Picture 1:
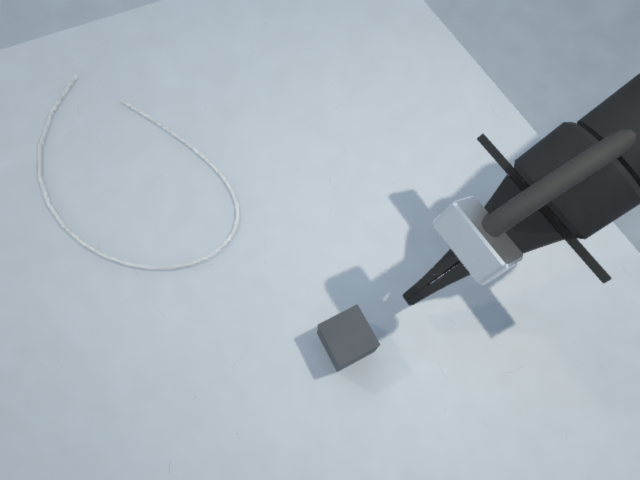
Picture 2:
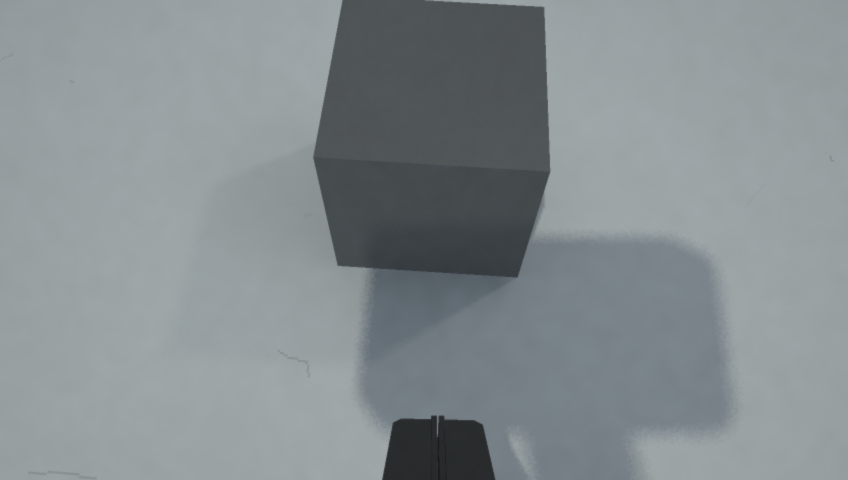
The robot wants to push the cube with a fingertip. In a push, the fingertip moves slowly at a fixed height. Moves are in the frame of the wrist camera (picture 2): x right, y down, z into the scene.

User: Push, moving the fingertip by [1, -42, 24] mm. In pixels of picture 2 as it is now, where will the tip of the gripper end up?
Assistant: [437, 144]

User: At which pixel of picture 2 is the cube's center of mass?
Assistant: [434, 143]

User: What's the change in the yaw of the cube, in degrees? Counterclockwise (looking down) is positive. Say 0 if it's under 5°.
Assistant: 0

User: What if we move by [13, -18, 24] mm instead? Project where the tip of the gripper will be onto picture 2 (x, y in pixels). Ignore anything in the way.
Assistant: [512, 288]
